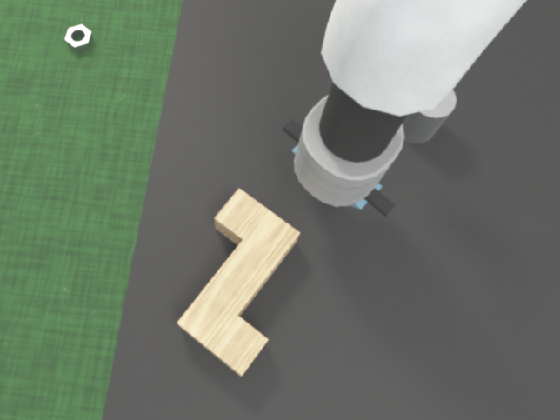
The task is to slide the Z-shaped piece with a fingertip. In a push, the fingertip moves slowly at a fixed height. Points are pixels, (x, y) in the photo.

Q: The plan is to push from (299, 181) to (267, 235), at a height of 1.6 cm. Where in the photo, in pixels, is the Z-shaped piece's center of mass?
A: (240, 280)

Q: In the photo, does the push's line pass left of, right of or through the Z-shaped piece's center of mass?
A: Through it

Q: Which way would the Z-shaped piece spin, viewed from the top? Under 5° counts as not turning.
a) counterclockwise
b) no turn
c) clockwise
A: b
